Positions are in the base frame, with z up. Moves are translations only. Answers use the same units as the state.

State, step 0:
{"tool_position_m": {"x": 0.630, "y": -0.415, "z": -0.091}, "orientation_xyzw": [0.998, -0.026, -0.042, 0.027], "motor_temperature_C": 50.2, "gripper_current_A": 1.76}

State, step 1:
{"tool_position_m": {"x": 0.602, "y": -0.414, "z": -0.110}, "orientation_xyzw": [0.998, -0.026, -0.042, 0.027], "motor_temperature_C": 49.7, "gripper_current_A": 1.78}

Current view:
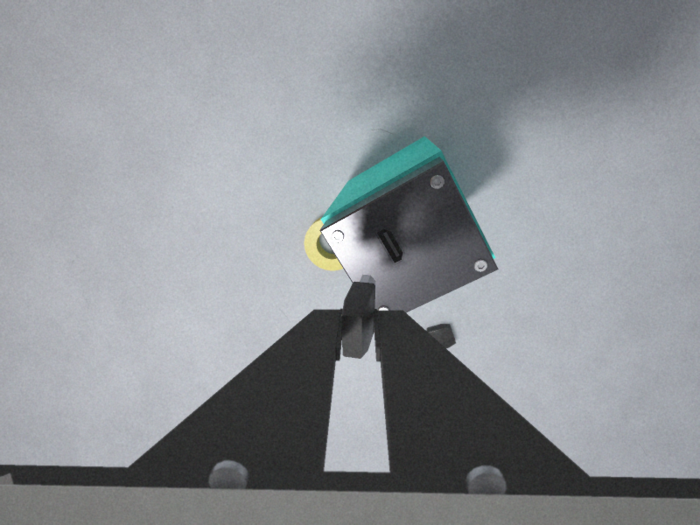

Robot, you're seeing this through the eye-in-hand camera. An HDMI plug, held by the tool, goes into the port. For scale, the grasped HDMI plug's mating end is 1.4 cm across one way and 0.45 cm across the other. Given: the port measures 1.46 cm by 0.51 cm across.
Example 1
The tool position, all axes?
{"x": 0.602, "y": -0.414, "z": -0.110}

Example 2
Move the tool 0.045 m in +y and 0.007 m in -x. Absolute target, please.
{"x": 0.595, "y": -0.369, "z": -0.110}
